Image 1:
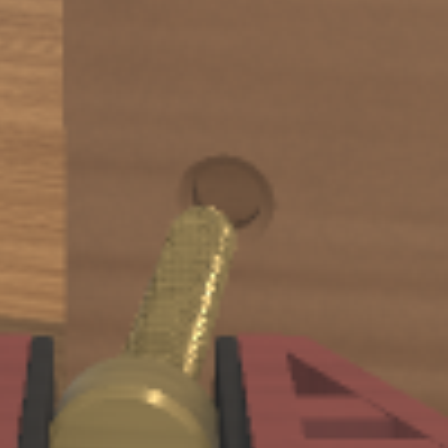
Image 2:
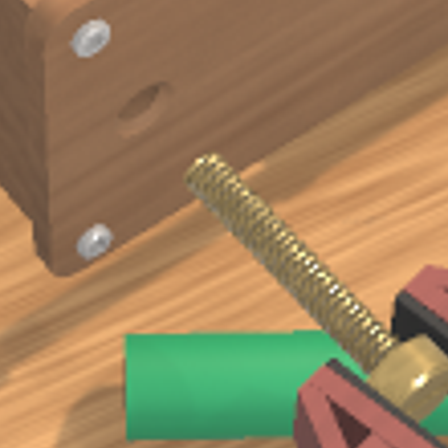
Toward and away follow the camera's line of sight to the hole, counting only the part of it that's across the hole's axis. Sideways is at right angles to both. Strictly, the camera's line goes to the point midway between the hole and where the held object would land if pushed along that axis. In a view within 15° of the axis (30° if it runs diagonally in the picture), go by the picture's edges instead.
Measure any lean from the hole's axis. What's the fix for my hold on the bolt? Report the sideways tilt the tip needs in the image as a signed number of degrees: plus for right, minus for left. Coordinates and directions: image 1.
2°
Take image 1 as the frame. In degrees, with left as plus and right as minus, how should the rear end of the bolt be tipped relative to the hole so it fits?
+2°
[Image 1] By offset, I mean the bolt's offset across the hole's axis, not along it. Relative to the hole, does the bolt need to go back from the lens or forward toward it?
Back from the lens, 0.9 mm.
